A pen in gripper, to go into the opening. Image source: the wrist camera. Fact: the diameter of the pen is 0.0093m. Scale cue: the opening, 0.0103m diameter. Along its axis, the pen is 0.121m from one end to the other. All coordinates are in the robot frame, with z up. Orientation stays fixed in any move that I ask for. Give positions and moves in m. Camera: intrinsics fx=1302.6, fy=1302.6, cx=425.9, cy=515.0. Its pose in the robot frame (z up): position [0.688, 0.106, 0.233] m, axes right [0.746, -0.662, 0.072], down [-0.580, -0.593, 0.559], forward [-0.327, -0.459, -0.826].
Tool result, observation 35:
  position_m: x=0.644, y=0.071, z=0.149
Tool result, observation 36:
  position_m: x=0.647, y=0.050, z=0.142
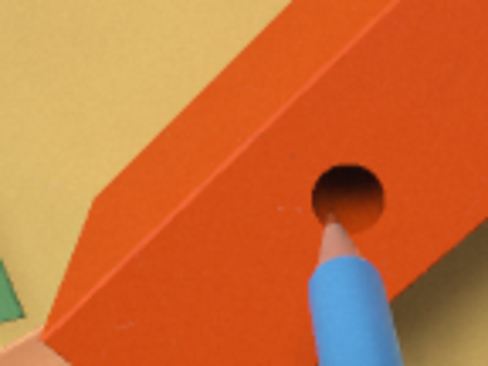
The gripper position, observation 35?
x=0.644, y=0.071, z=0.149

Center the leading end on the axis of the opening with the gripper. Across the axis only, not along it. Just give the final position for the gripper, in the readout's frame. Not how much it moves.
x=0.648, y=0.047, z=0.142
